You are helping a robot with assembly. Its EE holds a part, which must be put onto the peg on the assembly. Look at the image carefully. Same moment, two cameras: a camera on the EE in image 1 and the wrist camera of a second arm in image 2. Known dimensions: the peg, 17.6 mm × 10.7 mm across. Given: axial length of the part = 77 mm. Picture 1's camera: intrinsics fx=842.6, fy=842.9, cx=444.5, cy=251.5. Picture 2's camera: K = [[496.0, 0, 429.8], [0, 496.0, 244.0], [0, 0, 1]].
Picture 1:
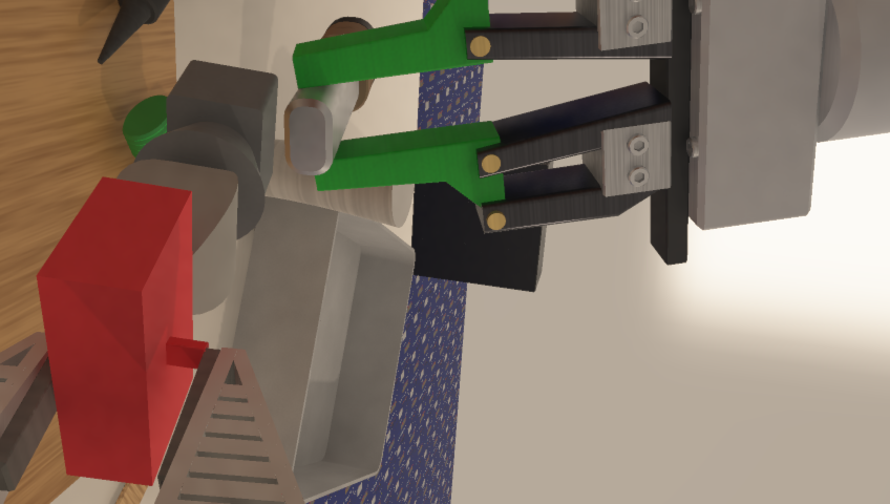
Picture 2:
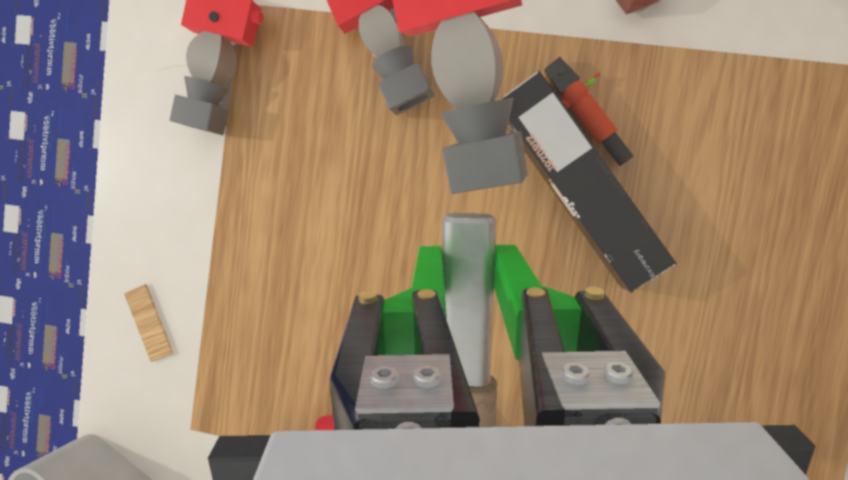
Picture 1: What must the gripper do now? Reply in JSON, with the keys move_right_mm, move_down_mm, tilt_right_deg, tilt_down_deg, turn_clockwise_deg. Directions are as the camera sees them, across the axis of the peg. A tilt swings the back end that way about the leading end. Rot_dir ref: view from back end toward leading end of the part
{"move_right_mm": 13.8, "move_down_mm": 6.7, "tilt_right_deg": 1, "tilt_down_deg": -12, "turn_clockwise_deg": -7}
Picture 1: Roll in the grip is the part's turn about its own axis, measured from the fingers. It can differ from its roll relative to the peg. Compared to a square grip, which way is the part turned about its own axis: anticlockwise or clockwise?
Clockwise
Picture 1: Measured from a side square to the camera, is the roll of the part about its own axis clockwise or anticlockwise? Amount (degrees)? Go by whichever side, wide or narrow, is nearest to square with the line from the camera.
Anticlockwise, 20 deg
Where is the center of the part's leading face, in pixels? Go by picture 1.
(232, 120)
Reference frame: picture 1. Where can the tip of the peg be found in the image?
(307, 139)
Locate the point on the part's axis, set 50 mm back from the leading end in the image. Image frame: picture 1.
(160, 269)
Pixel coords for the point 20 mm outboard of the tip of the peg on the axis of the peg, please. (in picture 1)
(291, 170)
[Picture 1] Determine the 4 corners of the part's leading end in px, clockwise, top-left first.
(189, 58), (278, 73), (272, 177), (190, 163)
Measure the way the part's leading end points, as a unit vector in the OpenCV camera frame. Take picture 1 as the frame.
[0.03, -0.60, 0.80]
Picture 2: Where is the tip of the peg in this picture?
(469, 215)
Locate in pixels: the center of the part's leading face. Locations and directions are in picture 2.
(490, 184)
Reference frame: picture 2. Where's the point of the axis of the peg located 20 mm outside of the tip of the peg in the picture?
(470, 153)
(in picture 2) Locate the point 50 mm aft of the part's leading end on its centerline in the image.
(463, 32)
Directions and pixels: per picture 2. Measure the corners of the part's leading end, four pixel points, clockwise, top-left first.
(450, 194), (461, 186), (528, 174), (523, 182)
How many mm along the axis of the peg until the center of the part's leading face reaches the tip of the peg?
8.1 mm
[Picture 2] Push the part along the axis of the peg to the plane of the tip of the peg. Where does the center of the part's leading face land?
(489, 207)
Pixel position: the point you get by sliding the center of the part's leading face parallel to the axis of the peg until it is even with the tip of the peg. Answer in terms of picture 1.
(241, 109)
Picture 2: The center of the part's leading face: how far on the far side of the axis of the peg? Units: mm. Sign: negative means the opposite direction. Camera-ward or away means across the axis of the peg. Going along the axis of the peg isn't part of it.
+13.8
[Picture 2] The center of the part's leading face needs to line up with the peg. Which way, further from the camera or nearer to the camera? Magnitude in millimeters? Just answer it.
Nearer, 13.8 mm
